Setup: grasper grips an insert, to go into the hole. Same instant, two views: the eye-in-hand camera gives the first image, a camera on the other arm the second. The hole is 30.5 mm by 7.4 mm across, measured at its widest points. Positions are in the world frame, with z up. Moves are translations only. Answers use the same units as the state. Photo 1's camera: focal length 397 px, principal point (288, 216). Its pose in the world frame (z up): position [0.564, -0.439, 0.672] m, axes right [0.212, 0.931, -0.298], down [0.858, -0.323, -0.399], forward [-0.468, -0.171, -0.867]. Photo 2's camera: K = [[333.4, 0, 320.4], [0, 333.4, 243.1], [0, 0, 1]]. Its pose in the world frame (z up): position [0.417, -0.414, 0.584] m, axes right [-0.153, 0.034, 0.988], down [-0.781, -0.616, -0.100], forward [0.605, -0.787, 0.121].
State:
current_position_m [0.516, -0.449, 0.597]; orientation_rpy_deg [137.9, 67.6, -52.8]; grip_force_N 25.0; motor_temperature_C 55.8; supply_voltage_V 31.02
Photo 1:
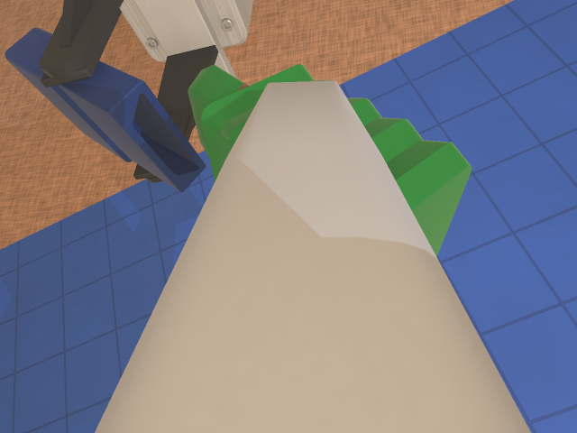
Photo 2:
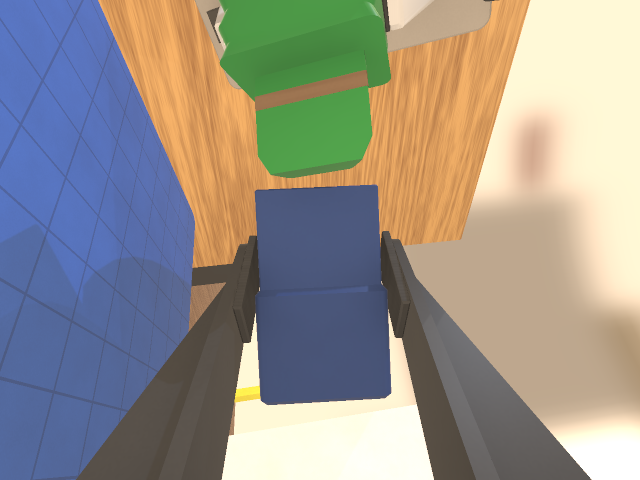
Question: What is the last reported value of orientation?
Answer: [137.9, 67.6, -52.8]

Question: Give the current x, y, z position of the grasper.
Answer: [0.516, -0.449, 0.597]
